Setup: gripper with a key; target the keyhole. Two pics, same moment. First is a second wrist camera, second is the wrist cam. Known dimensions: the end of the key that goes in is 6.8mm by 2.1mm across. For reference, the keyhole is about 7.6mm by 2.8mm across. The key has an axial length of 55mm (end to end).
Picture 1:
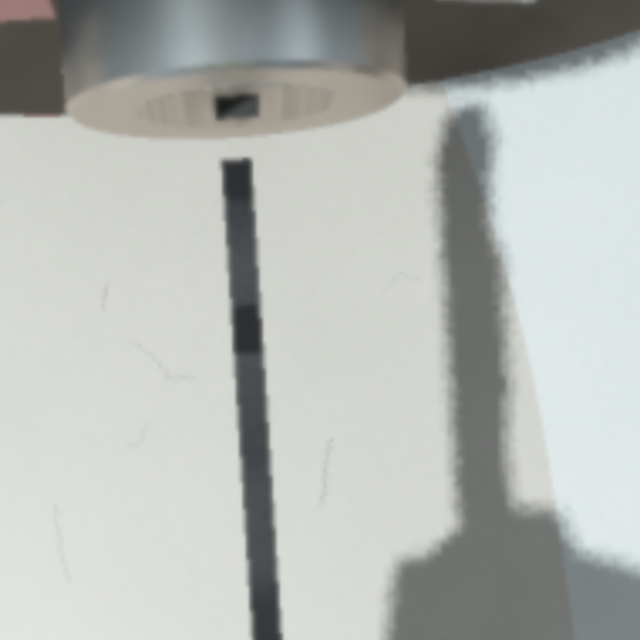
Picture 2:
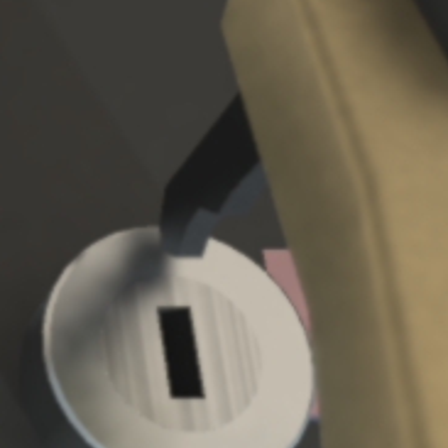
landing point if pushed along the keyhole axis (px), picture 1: [234, 133]
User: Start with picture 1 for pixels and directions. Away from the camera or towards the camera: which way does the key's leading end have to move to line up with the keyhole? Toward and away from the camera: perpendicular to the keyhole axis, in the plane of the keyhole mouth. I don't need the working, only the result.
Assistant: towards
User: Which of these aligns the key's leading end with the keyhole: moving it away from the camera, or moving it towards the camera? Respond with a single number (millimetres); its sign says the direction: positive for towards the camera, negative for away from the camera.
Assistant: +8.9
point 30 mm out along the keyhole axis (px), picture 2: [319, 219]
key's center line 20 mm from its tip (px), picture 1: [255, 457]
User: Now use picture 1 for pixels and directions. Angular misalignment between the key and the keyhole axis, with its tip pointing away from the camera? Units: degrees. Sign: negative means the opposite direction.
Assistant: 0
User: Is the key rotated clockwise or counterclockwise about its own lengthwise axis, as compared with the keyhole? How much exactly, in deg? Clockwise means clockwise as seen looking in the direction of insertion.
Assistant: 0°
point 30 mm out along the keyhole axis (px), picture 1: [265, 575]
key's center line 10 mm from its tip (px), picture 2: [211, 194]
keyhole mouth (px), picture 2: [180, 352]
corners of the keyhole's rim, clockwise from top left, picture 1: [213, 95], [258, 92], [258, 116], [215, 119]
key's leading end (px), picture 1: [236, 161]
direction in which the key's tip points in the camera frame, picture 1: [-0.07, -1.00, -0.06]
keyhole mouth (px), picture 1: [236, 106]
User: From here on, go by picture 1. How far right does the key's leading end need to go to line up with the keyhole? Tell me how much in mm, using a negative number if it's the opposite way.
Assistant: +0.2
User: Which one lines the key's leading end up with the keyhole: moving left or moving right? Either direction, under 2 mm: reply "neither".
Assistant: neither
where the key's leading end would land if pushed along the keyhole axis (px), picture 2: [166, 246]
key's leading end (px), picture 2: [173, 238]
